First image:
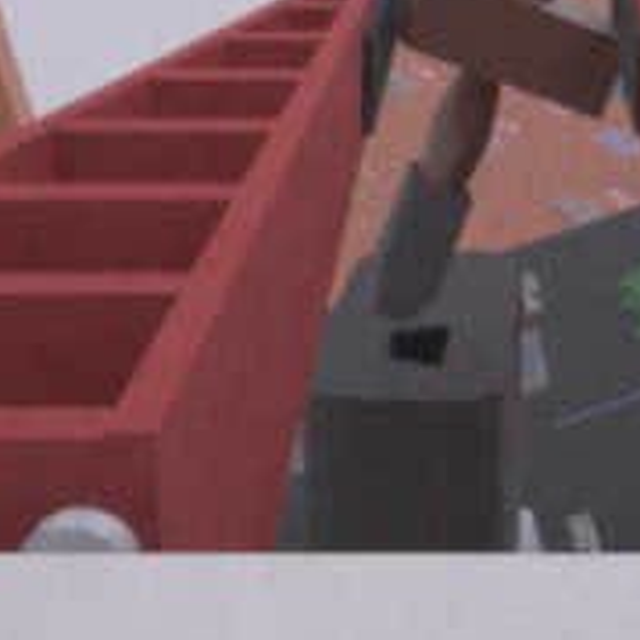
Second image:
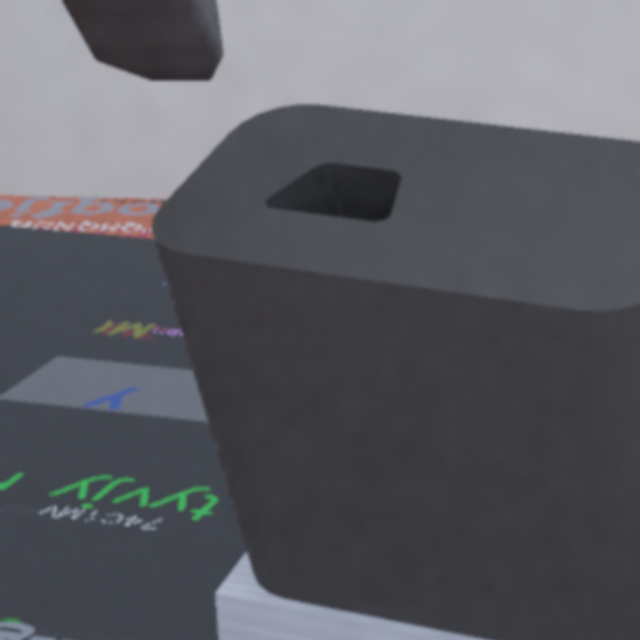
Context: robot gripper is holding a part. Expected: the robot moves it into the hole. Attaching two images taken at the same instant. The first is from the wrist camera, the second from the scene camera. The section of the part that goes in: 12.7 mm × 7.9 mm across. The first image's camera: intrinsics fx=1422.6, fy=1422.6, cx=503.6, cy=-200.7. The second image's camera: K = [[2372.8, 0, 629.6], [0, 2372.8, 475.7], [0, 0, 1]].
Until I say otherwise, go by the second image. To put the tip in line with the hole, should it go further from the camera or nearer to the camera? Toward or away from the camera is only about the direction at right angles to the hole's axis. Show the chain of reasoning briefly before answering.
The second image: tip at (184, 64), hole at (342, 190)
The first image: tip at (387, 311), hole at (416, 344)
Let g be the gap along the axis, d the offset away from the second image's camera, and s the offset to the right in the second image
s ≈ -11.6 mm
In the second image it looks 14.7 mm out along the axis: 0.85 g + 0.52 d + 0.02 s = 14.7
In the first image it looks -3.8 mm across the axis (right is positive): -0.88 d - 0.48 s = -3.8
Solving: g = 11.1 mm, d = 10.6 mm
So: nearer
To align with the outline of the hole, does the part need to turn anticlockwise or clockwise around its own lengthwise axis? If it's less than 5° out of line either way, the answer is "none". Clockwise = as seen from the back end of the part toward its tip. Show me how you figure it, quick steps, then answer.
Across its tip, its midline runs from (152, 64) to (216, 64)
Matched to the hole, that would run from (154, 58) to (213, 70)
So it's rolled about 12° anticlockwise
So: clockwise
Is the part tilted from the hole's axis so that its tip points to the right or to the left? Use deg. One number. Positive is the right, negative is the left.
8
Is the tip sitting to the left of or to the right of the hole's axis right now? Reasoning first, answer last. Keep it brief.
Tip at (184, 64), hole at (342, 190)
Gap along the axis ≈ 11.0 mm
Pushed straight in, it lands at (210, 162)
Its miss has a component of 120.9 px to the left
Scale that way ≈ 10.46 px/mm
Offset = 120.9 / 10.46 = 11.6 mm
So: left
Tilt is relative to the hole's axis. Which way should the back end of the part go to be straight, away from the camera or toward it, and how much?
Away from the camera, 20 degrees.
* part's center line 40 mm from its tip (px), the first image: (503, 19)
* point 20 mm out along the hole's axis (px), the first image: (417, 202)
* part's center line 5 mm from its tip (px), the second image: (166, 31)
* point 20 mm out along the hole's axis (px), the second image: (298, 2)
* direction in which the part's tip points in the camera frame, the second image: [0.16, 0.47, 0.87]
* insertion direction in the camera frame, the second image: [0.12, 0.76, 0.63]
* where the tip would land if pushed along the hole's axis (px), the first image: (387, 395)
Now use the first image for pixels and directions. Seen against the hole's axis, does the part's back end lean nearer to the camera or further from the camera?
further
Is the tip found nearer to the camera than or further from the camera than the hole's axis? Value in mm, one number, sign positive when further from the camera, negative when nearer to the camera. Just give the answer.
-15.2
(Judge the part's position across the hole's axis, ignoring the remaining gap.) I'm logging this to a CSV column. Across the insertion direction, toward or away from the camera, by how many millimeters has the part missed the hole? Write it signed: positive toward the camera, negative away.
15.2
